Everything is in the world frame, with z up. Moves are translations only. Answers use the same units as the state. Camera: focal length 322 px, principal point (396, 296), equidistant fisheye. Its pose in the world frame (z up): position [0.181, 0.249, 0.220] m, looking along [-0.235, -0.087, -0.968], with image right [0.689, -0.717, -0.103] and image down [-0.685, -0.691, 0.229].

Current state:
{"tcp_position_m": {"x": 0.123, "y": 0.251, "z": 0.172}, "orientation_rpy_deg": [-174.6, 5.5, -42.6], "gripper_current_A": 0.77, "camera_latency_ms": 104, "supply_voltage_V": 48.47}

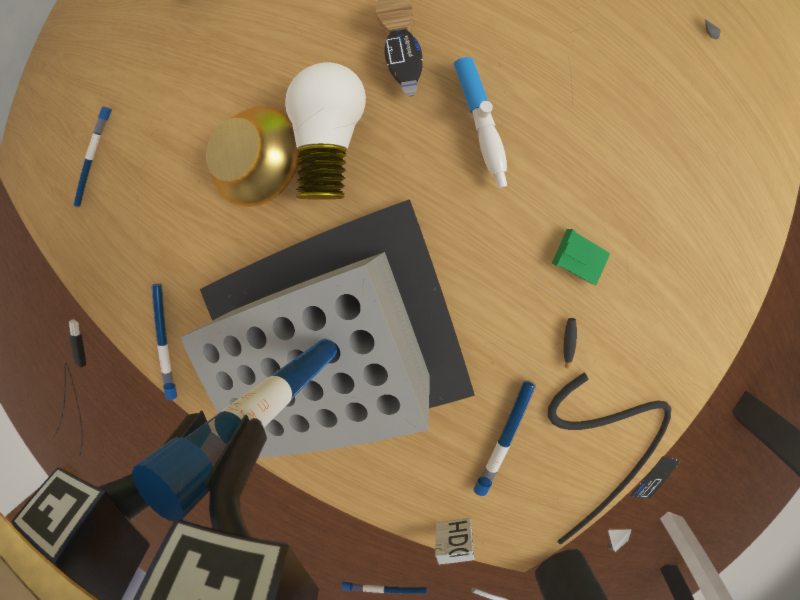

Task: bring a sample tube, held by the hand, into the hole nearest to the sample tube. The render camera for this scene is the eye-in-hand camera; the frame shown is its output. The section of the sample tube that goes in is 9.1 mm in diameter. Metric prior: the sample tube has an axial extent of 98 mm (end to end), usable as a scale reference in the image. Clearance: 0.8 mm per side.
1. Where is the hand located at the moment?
{"x": 0.123, "y": 0.251, "z": 0.172}
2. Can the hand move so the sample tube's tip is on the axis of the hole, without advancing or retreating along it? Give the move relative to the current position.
{"x": -0.001, "y": -0.001, "z": 0.000}
